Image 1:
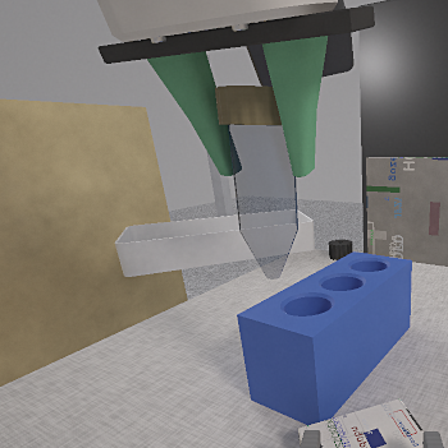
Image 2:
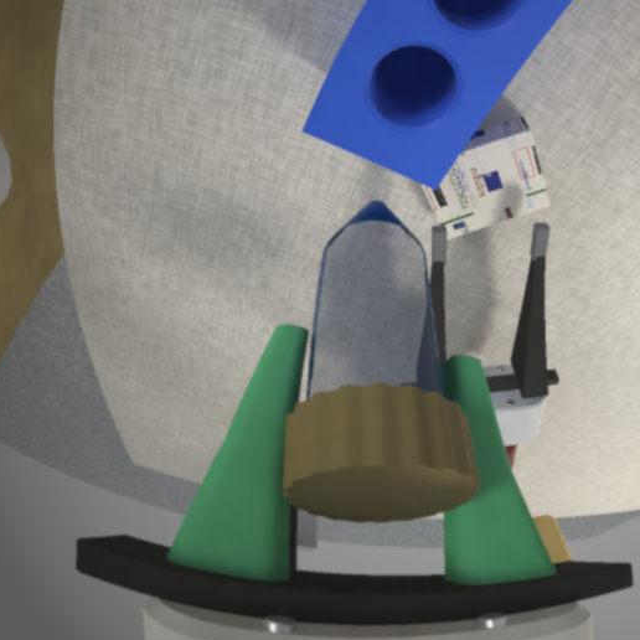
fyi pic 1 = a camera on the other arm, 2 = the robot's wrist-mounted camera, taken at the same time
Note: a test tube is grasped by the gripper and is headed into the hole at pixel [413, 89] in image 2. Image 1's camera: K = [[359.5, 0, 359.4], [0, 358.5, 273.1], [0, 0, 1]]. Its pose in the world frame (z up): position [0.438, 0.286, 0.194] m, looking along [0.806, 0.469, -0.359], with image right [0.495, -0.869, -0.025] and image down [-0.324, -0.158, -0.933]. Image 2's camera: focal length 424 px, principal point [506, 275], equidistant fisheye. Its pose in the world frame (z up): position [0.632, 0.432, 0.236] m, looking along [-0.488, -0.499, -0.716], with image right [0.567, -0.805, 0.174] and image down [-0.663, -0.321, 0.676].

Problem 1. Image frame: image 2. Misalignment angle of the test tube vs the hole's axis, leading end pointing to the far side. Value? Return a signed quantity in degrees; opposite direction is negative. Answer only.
-1

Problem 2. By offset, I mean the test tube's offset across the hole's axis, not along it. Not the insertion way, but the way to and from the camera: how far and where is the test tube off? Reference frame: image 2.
29.3 mm too far from the camera

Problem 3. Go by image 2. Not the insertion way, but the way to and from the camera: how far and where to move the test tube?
29.3 mm closer to the camera

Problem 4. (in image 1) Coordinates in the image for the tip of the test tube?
[273, 276]

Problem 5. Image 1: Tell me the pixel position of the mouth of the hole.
[307, 303]

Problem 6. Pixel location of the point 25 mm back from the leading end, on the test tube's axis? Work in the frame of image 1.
[269, 228]

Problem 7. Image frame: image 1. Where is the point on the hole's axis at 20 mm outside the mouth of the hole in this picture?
[305, 272]

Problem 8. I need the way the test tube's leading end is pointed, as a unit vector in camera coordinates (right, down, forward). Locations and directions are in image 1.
[-0.02, 0.93, 0.38]

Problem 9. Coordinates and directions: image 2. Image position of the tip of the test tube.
[376, 209]

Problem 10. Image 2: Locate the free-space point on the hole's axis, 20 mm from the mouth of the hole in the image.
[411, 109]

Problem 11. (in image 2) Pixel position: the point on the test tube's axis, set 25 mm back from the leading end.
[374, 264]

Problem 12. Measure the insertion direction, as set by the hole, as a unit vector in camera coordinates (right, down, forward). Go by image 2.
[-0.17, -0.68, 0.72]

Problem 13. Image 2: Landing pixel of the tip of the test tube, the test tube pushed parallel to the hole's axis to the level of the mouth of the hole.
[382, 164]

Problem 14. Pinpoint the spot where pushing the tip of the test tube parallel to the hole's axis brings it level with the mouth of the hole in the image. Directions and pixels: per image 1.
[279, 326]
